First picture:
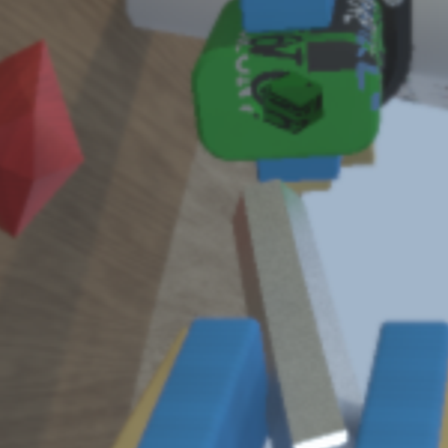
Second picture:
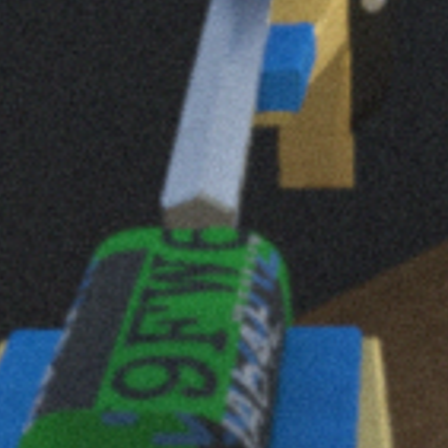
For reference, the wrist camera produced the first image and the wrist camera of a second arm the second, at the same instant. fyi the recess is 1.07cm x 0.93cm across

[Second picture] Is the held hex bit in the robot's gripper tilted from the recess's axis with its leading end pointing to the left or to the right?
Right
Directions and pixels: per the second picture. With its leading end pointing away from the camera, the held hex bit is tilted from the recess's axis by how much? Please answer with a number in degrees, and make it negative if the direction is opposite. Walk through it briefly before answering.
Leading end at (197, 224)
50 mm back along its center line: (241, 11)
If it were straight, that would be at (246, 69)
The difference has a component of 57.0 px nearer to the camera
At about 6.1 px/mm, that's 57.0 / 6.1 = 9.3 mm
Its rear end leans asin(9.3 / 50) = 11° that way, so its leading end points further from the camera
Final answer: 11
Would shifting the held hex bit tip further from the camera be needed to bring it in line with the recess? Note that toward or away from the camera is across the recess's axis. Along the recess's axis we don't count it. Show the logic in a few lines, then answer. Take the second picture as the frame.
The second picture: leading end at (197, 224), recess at (200, 339)
The first picture: leading end at (267, 209), recess at (292, 102)
Let g be the gap along the axis, d the offset away from the second picture's camera, and s the offset to the right in the second picture
s ≈ -3.7 mm
In the second picture it looks 13.0 mm out along the axis: 0.58 g - 0.82 d - 0.02 s = 13.0
In the first picture it looks 14.4 mm out along the axis: 0.39 g + 0.53 d - 0.75 s = 14.4
Solving: g = 26.1 mm, d = 2.7 mm
Final answer: No
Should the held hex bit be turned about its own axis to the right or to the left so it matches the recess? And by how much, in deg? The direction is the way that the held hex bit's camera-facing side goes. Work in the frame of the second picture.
Right, 23°
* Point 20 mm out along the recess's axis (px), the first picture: (279, 159)
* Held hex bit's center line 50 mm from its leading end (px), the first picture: (322, 444)
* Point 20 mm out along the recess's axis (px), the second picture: (226, 239)
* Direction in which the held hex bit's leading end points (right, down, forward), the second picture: [0.00, 0.77, -0.64]
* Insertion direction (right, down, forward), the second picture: [0.00, 0.63, -0.78]
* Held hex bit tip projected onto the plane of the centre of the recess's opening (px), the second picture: (159, 351)
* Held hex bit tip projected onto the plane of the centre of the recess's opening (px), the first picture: (285, 129)
